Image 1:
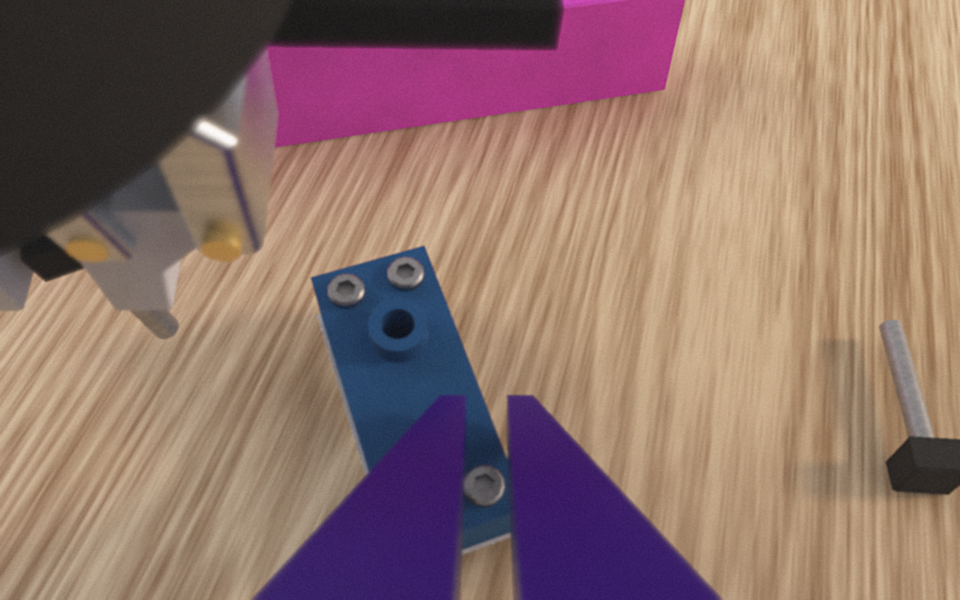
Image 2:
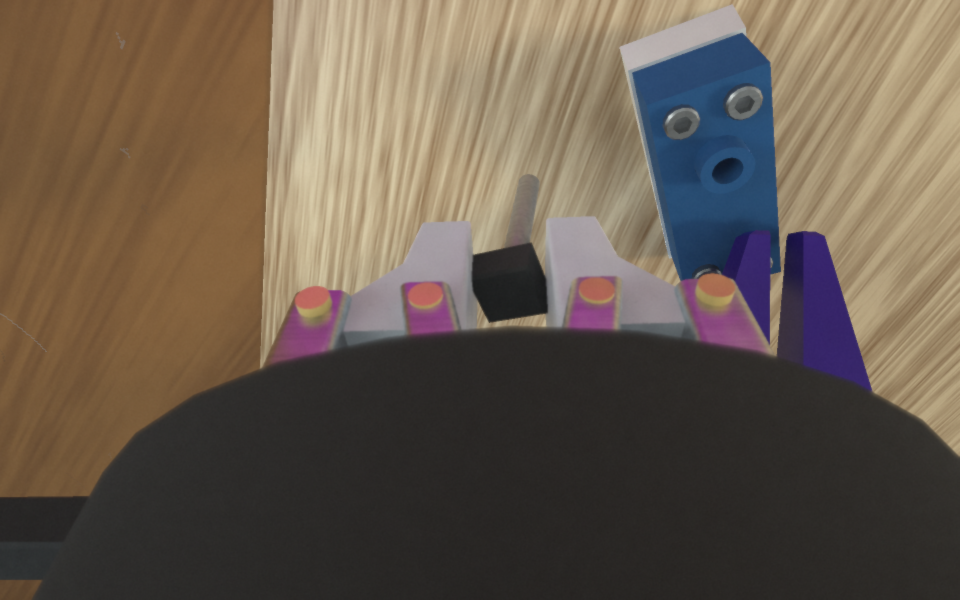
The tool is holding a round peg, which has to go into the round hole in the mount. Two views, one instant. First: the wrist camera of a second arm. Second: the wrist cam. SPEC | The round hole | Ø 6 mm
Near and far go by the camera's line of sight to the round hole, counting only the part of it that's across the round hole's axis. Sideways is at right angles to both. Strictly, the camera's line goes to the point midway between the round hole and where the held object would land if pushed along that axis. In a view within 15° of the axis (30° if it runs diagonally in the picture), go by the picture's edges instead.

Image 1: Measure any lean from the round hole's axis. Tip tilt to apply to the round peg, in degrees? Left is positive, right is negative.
+8°
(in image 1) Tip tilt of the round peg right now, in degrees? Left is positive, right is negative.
-8°
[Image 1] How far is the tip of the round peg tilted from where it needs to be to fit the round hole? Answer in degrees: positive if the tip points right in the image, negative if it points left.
+8°
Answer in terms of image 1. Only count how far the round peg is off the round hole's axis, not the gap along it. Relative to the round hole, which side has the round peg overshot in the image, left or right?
Left
